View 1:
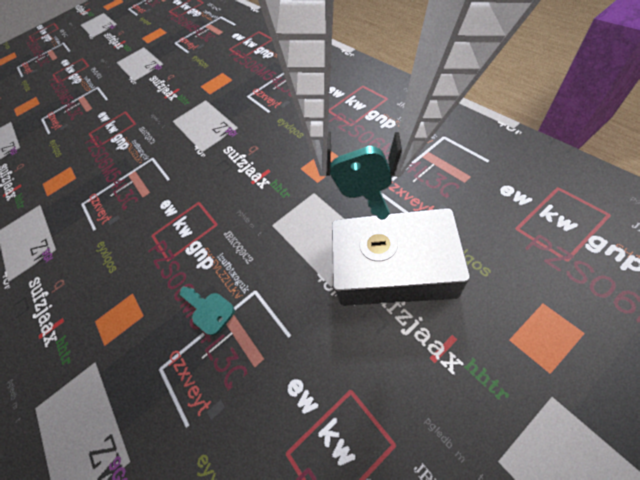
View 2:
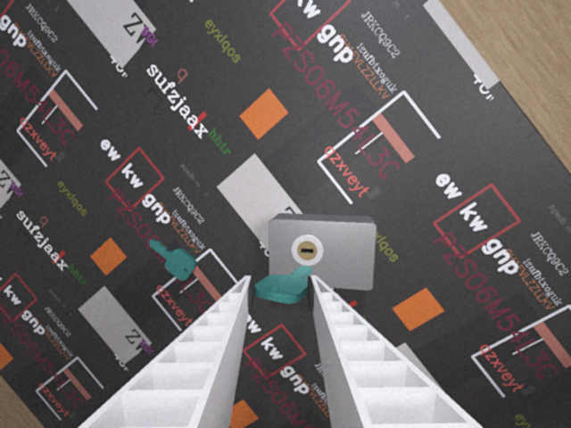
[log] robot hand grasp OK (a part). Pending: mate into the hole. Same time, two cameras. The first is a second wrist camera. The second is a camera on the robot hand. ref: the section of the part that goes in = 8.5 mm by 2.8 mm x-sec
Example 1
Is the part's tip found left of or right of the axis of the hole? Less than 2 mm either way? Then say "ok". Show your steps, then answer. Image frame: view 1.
Tip at (383, 217), hole at (378, 243)
Gap along the axis ≈ 29.1 mm
Pushed straight in, it lands at (383, 245)
Its miss has a component of 5.3 px right
Scale that way ≈ 1.71 px/mm
Offset = 5.3 / 1.71 = 3.1 mm
Final answer: Right
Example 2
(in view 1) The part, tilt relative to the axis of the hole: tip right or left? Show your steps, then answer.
Tip at (383, 217)
30 mm back along its center line: (364, 180)
If it were straight, that would be at (382, 179)
The difference has a component of 17.6 px left
At about 2.3 px/mm, that's 17.6 / 2.3 = 7.7 mm
Its rear end leans asin(7.7 / 30) = 15° that way, so its tip points right
Final answer: Right
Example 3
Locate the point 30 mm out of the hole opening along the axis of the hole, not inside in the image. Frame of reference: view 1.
(376, 215)
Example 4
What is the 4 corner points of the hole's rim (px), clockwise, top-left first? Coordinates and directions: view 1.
(370, 242), (385, 240), (386, 245), (371, 246)
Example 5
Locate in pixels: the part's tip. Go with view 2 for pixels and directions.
(307, 267)
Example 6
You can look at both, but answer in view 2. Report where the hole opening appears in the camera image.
(307, 250)
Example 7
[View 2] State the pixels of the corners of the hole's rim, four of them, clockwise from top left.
(300, 248), (313, 248), (313, 253), (300, 252)
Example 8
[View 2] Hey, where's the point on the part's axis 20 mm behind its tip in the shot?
(294, 278)
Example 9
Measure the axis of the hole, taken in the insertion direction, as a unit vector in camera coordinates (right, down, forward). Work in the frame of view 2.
[0.17, -0.17, 0.97]
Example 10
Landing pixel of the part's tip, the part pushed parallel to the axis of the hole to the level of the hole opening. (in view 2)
(311, 253)
